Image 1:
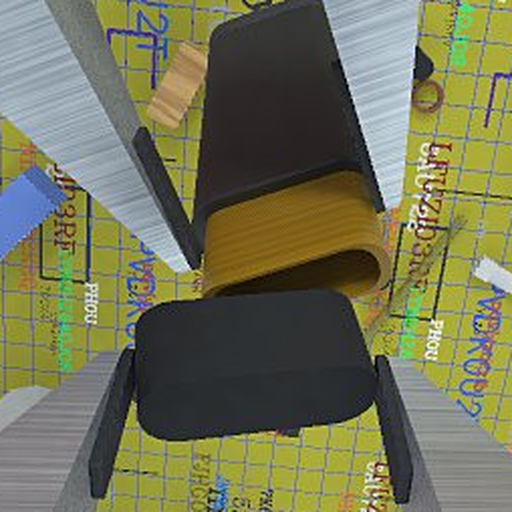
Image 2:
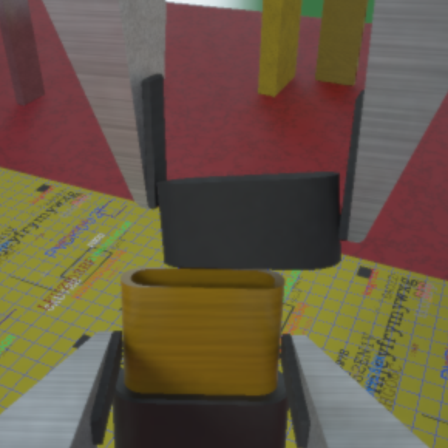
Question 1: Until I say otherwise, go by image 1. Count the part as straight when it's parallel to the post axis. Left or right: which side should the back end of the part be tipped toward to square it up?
Left
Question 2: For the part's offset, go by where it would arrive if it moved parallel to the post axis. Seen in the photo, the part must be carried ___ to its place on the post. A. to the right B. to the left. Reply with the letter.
A
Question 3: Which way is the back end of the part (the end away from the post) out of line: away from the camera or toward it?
Away from the camera
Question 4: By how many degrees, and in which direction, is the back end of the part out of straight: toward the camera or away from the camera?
6.1°, away from the camera
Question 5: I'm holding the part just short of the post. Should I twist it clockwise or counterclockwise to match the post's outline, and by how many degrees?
Counterclockwise, 21.6 degrees.
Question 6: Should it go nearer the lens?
Yes
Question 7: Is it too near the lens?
No
